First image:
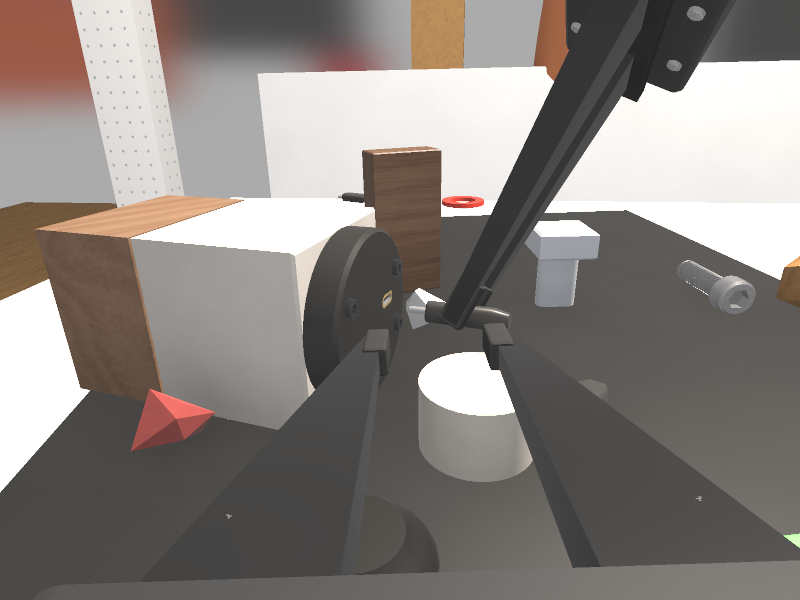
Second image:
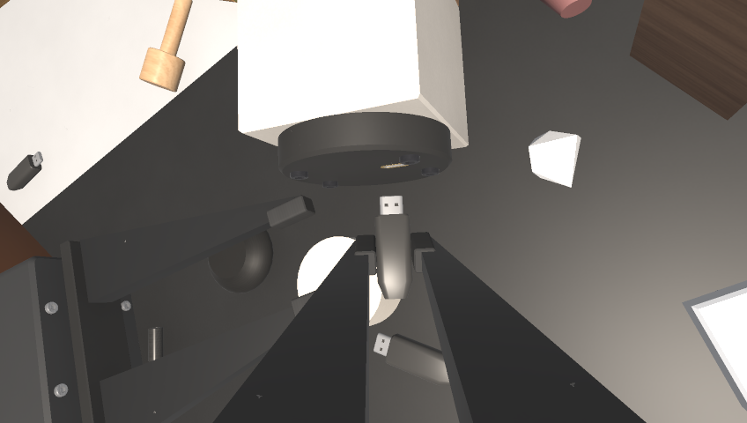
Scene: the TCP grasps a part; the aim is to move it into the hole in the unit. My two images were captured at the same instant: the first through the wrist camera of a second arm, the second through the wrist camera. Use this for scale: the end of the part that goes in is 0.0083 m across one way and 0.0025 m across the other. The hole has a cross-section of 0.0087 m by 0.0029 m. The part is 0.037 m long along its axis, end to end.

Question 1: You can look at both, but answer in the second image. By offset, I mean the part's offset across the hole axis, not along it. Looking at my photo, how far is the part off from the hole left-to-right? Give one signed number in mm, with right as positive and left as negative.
-1.9 mm

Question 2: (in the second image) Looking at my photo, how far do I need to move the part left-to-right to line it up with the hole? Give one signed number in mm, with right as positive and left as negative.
+1.9 mm

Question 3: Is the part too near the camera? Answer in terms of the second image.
No

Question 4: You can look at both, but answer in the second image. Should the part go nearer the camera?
Yes
